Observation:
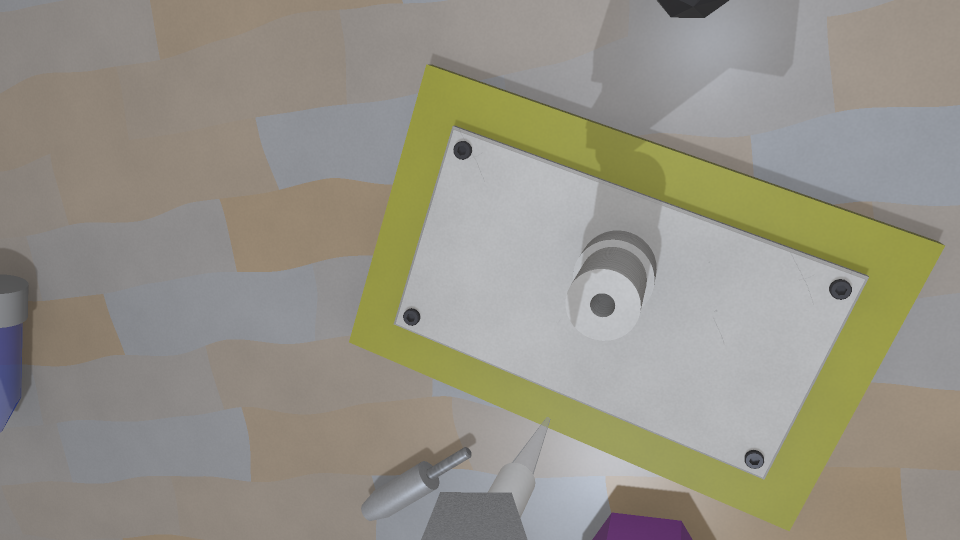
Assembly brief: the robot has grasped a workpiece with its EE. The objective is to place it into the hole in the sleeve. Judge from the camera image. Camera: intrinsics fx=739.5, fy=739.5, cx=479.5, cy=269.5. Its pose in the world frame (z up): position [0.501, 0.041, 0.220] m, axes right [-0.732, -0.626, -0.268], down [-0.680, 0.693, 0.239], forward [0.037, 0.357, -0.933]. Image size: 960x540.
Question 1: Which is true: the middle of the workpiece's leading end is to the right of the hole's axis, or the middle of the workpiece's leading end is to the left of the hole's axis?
left
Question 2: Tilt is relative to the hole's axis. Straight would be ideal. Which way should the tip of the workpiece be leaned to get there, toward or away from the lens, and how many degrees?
Away from the lens, 3°
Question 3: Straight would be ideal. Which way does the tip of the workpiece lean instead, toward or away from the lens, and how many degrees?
Toward the lens, 3°
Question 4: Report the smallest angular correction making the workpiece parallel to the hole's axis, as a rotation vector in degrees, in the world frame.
[4, -1, 0]
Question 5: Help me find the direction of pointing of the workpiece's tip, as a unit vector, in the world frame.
[-0.02, -0.06, -1.00]
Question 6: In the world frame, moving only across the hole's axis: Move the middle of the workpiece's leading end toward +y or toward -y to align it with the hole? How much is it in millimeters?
20.3 mm -y
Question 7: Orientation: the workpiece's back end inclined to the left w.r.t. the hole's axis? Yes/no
yes
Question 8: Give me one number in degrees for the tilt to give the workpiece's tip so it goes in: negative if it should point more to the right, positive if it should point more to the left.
+2°
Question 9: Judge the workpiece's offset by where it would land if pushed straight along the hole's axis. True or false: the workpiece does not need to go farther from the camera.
True
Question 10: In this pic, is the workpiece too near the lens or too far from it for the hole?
Too far
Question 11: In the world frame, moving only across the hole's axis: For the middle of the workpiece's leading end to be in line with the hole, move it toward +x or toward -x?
+x
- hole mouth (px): (602, 305)
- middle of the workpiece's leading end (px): (548, 419)
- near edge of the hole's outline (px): (607, 294)
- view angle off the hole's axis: 18°
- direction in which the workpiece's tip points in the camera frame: [0.32, -0.27, 0.91]
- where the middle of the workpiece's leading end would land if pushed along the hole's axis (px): (565, 377)
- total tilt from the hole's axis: 4°
